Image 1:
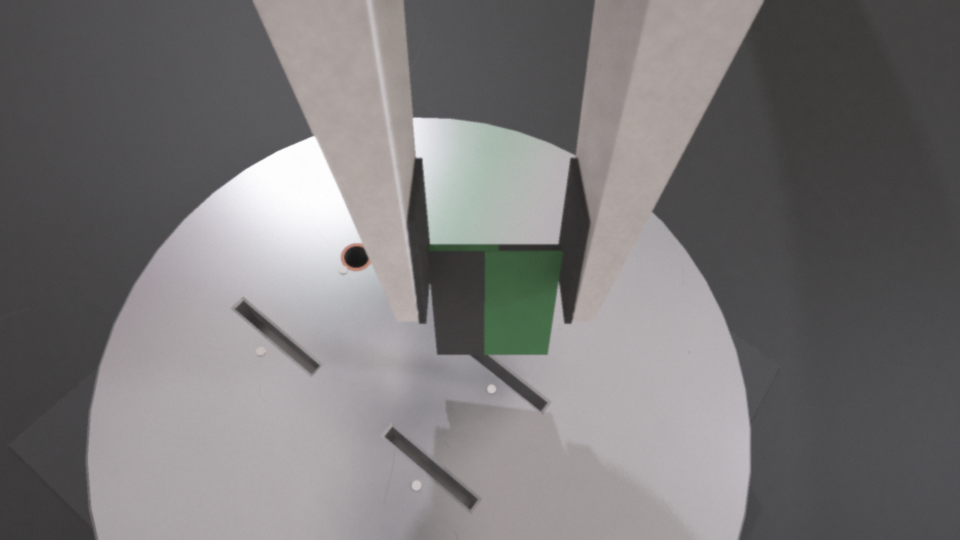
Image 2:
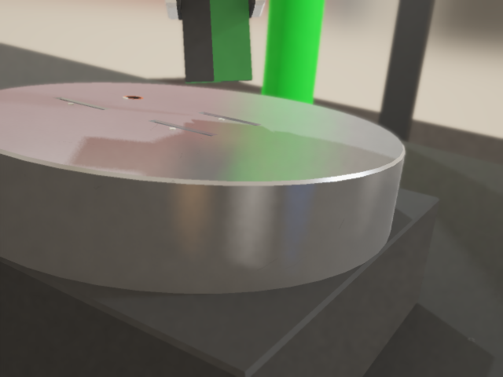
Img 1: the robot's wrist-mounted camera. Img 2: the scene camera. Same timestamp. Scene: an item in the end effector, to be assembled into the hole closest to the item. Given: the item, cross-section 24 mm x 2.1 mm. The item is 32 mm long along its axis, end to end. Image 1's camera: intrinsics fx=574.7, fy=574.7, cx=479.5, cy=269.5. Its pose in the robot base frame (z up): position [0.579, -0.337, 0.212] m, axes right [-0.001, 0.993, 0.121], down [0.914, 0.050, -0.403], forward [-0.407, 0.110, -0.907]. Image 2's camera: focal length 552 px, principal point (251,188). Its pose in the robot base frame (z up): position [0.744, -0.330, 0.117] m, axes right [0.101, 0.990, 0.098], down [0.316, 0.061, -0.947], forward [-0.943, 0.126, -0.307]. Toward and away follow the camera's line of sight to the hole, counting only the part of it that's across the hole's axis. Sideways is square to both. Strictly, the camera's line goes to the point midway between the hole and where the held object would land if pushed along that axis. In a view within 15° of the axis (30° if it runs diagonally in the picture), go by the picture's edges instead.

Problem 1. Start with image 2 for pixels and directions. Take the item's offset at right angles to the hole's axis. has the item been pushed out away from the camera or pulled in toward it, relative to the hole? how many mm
pushed out away from the camera, 1.4 mm

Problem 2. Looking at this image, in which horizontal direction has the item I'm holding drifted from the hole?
To the left.

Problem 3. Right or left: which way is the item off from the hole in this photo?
It's off to the left.

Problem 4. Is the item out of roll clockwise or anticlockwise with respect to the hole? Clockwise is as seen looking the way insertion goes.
Anticlockwise

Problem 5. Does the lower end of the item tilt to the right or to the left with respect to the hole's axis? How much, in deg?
8 degrees right

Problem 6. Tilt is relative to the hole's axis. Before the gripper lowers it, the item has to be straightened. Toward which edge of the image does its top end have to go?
Right

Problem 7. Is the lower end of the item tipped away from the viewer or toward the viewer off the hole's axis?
Toward

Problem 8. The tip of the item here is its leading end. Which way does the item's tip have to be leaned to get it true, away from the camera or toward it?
Away

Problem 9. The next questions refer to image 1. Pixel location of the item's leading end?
(492,351)

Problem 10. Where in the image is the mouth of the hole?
(503,373)

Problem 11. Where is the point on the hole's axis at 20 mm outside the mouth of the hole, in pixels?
(518,350)

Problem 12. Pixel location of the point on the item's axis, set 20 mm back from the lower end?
(493,291)

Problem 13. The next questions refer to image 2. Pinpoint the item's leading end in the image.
(219,81)

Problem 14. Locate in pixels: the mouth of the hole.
(228,118)

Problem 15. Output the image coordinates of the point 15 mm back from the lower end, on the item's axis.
(216,39)

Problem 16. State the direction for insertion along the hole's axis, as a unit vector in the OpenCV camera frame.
[-0.10, 0.95, 0.31]

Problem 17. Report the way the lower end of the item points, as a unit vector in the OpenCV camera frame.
[0.06, 1.00, 0.00]

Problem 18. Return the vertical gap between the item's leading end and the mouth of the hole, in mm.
12.7

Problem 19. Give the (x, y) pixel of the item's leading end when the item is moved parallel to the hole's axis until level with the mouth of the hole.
(216,116)

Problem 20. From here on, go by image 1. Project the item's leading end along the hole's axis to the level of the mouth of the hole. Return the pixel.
(484,366)
